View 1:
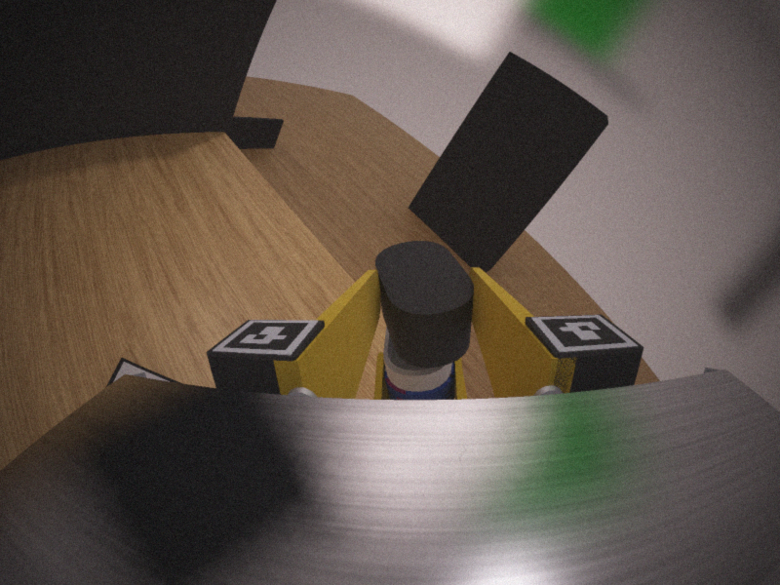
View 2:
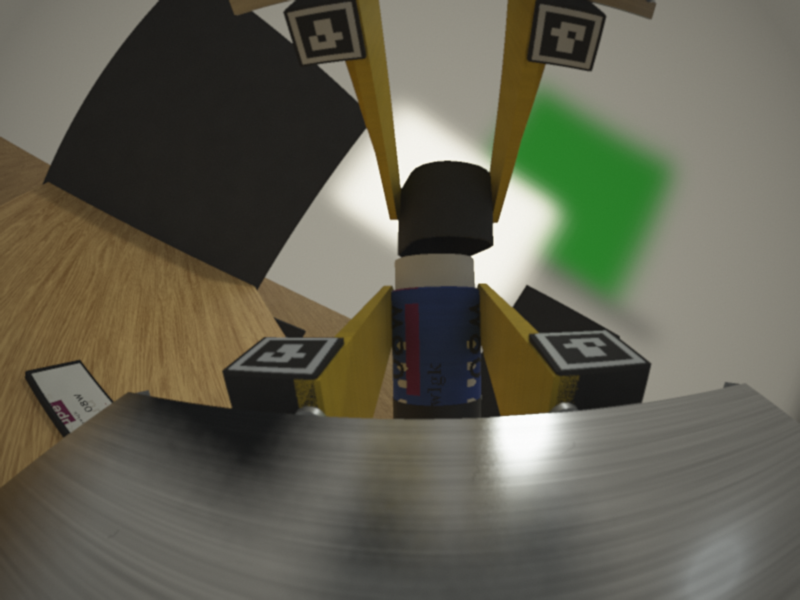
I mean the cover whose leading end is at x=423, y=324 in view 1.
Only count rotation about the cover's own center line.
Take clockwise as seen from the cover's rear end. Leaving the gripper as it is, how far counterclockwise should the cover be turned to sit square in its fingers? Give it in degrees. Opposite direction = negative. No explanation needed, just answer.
-18

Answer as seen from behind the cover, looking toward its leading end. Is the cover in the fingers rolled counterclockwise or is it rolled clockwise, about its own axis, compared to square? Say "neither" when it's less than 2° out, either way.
Counterclockwise

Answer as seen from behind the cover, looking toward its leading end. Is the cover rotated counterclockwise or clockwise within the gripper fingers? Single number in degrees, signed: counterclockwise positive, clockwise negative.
18
